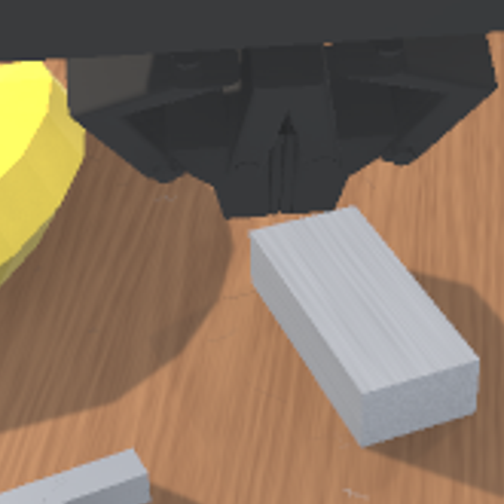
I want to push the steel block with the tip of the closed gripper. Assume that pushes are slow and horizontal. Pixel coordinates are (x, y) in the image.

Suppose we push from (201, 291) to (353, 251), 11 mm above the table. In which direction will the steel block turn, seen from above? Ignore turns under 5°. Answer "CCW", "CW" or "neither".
CW
